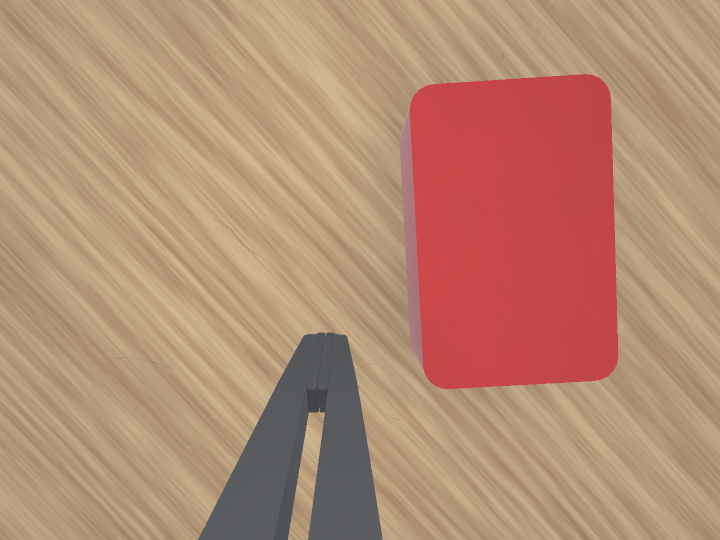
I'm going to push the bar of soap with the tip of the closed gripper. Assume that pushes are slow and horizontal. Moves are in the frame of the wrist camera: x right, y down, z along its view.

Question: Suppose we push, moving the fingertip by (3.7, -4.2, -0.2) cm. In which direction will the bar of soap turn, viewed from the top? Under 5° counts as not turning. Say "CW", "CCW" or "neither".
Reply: CW

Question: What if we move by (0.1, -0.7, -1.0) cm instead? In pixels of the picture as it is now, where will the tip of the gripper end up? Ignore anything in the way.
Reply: (325, 324)

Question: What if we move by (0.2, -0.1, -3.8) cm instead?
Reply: (317, 387)
